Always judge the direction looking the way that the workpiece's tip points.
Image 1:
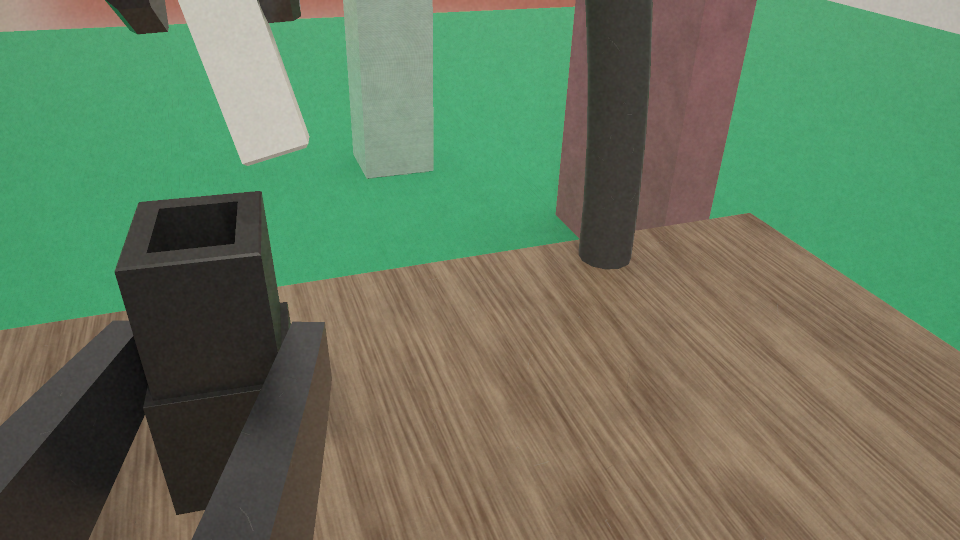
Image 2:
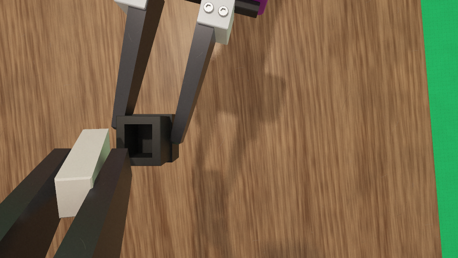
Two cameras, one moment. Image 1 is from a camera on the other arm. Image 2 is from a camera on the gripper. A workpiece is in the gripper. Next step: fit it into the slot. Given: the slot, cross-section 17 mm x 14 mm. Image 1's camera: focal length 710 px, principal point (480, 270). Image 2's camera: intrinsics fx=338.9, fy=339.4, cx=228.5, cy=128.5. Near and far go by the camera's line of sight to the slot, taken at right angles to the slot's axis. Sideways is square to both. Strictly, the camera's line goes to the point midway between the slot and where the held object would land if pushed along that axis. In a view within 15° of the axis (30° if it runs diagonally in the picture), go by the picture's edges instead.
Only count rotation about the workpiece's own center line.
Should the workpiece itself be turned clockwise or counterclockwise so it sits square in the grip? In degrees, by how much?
counterclockwise, 1°

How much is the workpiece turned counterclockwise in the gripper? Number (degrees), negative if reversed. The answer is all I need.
-1
